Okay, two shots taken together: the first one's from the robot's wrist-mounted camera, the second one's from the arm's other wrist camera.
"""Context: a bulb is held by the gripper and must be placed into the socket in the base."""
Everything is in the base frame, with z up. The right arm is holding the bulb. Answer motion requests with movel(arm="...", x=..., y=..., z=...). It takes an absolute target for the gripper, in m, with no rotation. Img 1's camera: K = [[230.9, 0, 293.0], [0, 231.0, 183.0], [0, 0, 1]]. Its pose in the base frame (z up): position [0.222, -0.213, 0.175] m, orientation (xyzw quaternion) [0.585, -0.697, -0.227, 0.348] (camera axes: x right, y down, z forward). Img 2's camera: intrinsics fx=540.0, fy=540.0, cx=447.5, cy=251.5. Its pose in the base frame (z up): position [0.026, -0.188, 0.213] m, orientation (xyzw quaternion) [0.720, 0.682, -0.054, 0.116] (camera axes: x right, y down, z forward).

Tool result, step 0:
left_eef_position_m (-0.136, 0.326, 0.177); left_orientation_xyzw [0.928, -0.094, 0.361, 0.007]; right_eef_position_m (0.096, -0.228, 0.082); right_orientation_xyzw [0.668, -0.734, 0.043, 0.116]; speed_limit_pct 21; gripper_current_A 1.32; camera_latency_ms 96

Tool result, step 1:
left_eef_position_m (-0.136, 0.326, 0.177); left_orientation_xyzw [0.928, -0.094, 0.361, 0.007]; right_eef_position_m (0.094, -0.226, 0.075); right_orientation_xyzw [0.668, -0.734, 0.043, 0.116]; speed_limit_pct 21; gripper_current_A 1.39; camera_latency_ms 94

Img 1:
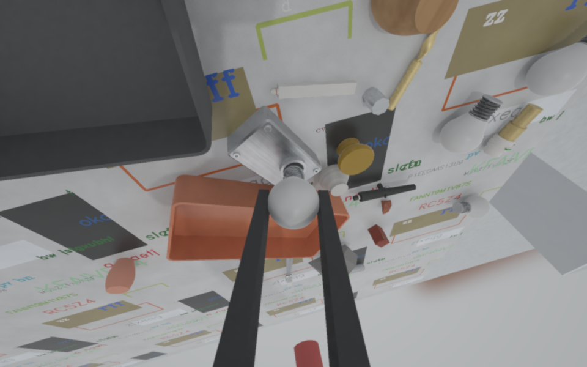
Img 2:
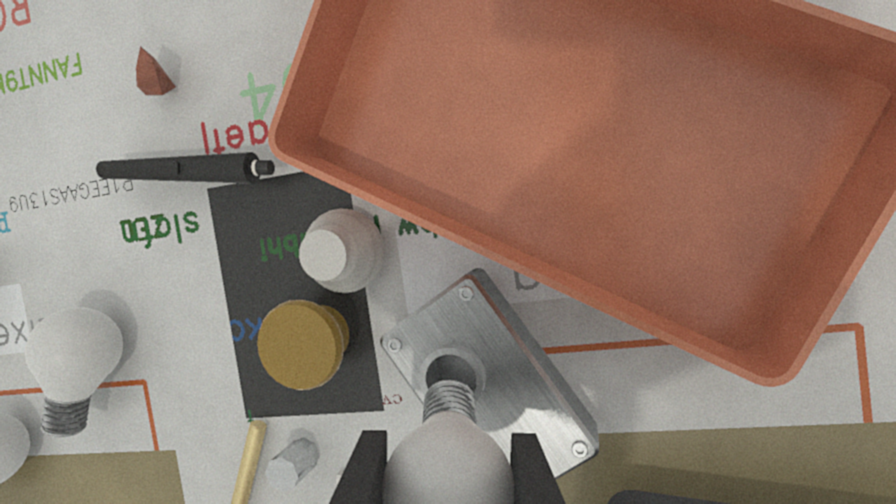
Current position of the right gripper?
(0.094, -0.226, 0.075)
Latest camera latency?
94 ms
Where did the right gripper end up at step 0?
(0.096, -0.228, 0.082)
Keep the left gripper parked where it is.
movel(arm="left", x=-0.136, y=0.326, z=0.177)
